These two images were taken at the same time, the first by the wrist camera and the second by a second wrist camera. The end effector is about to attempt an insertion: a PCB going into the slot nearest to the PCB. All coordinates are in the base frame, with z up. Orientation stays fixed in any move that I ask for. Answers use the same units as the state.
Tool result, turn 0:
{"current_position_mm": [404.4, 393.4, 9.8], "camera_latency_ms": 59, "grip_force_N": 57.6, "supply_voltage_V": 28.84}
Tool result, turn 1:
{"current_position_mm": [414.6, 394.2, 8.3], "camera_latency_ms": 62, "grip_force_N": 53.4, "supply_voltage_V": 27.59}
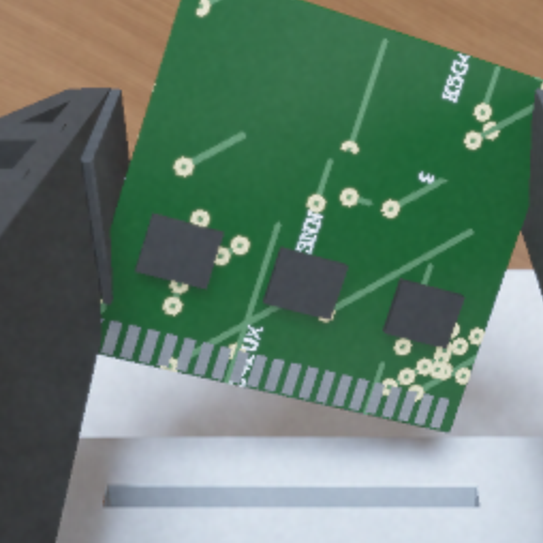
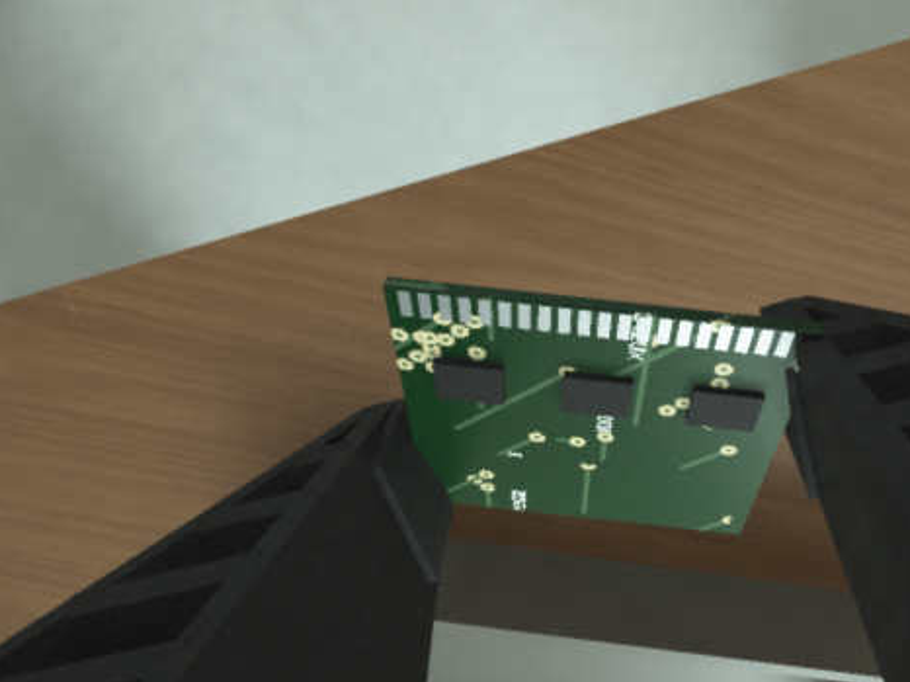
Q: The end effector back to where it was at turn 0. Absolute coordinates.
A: [404.4, 393.4, 9.8]
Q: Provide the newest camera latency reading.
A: 62 ms
